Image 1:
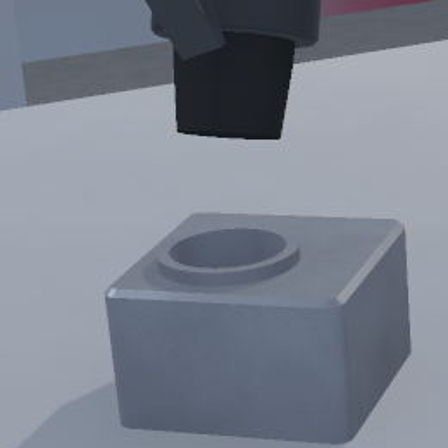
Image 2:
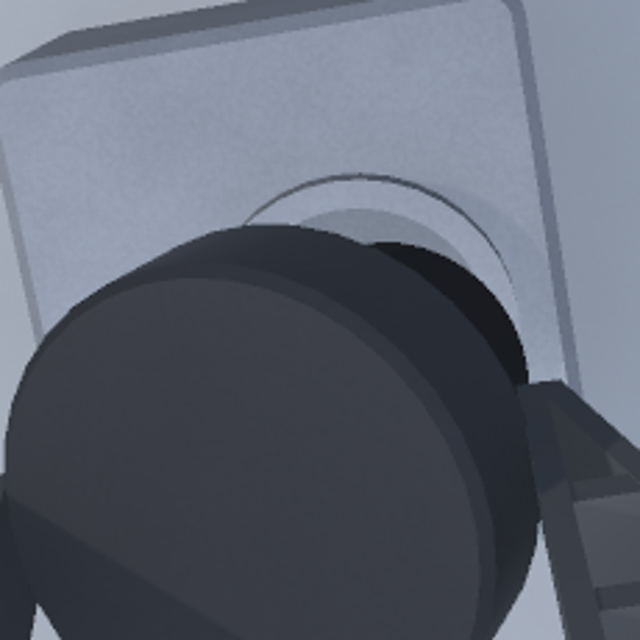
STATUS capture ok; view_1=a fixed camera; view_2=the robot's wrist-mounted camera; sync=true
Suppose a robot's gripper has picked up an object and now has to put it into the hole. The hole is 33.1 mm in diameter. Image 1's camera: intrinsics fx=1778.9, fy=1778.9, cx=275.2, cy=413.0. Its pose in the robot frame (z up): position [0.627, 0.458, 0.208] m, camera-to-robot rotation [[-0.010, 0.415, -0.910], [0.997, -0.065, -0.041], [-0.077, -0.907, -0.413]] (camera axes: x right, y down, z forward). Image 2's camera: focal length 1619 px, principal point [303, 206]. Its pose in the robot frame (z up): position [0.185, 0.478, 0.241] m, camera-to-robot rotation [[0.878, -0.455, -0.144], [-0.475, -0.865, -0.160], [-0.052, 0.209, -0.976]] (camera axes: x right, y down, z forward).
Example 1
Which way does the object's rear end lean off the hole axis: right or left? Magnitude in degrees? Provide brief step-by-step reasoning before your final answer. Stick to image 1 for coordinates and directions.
Leading end at [228, 135]
30 mm back along its center line: [235, 21]
If it were straight, that would be at [218, 23]
The difference has a component of 17.1 px right
At about 3.78 px/mm, that's 17.1 / 3.78 = 4.5 mm
Its rear end leans asin(4.5 / 30) = 9° that way, so its leading end points left
Final answer: Right, 9 deg

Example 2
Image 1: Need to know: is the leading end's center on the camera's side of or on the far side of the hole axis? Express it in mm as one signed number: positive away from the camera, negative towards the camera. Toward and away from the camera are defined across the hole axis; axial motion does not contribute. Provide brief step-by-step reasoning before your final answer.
Image 1: leading end at [228, 135], hole at [227, 247]
Image 2: leading end at [398, 371], hole at [359, 336]
Let g be the gap along the axis, d the offset away from image 1's camera, and s the offset to the right in image 1
s ≈ 3.1 mm
In image 1 it looks 30.0 mm out along the axis: 0.95 g + 0.33 d = 30.0
In image 2 it looks 4.3 mm across the axis (right is positive): -0.82 d - 0.57 s = 4.3
Solving: g = 34.1 mm, d = -7.4 mm
Final answer: -7.4

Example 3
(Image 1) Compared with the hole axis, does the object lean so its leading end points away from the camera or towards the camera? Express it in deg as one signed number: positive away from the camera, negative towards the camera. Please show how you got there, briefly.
If it were straight, the object would be seen about 75° from end-on
It's seen about 93° from end-on
Its rear end leans 93 - 75 = 18° away from the camera, so its leading end points towards the camera
Final answer: -18

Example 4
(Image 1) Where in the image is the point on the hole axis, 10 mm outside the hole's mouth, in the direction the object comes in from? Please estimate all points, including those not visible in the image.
[224, 213]

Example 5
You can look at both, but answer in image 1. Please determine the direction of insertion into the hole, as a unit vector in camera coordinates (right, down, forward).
[0.08, 0.91, 0.41]

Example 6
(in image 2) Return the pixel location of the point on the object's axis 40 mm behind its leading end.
[230, 528]

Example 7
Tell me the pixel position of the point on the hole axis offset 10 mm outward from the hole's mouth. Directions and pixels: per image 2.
[357, 360]

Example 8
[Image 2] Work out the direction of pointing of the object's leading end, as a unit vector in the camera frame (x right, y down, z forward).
[0.40, -0.23, 0.89]

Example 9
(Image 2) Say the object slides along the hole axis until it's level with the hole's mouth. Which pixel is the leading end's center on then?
[397, 287]

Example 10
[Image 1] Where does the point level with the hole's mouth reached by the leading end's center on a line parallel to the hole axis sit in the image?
[239, 255]

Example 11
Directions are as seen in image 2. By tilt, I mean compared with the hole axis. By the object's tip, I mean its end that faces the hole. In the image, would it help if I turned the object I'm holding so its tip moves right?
No

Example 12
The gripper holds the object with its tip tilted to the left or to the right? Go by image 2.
The tip is tilted to the right.

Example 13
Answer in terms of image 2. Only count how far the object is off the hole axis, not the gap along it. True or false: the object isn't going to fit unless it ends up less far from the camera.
False

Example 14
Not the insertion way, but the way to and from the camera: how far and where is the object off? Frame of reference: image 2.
6.6 mm too close to the camera
